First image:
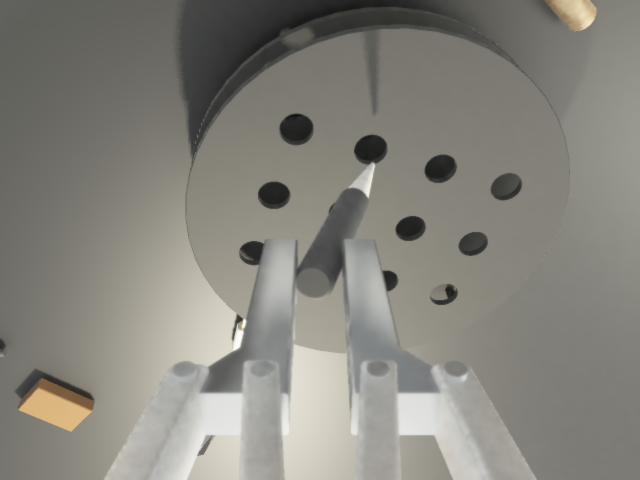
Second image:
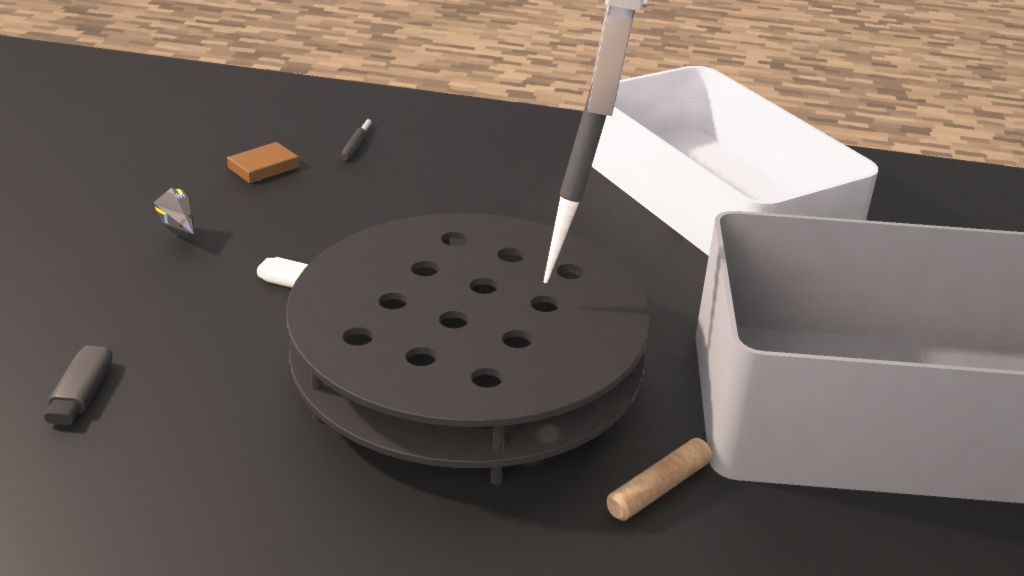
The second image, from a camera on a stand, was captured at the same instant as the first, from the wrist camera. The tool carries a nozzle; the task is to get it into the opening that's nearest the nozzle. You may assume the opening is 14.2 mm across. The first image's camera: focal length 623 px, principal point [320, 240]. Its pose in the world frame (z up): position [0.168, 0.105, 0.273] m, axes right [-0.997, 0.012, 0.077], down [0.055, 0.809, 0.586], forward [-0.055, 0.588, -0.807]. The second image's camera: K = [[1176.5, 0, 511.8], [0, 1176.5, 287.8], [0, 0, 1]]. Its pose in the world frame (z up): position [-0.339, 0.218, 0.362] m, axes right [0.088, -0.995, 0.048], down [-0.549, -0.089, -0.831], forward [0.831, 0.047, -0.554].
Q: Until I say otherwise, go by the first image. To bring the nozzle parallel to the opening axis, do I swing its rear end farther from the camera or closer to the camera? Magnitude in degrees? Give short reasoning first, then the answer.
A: Tip at [372, 164]
50 mm back along its center line: [349, 209]
If it were straight, that would be at [393, 236]
The difference has a component of 32.8 px closer to the camera
At about 2.42 px/mm, that's 32.8 / 2.42 = 13.6 mm
Its rear end leans asin(13.6 / 50) = 16° that way, so its tip points farther from the camera
=> 16 degrees farther

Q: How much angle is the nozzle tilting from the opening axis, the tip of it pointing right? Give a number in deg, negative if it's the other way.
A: 13
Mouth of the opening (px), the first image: [370, 149]
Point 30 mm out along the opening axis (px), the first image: [382, 186]
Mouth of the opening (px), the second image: [544, 303]
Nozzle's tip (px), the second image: [545, 282]
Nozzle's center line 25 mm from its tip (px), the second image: [559, 233]
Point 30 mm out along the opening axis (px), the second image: [548, 250]
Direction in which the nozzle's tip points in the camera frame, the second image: [-0.26, 0.92, 0.28]
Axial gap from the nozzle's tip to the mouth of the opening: 11.6 mm
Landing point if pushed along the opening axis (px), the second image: [544, 302]
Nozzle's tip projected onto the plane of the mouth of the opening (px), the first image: [368, 151]
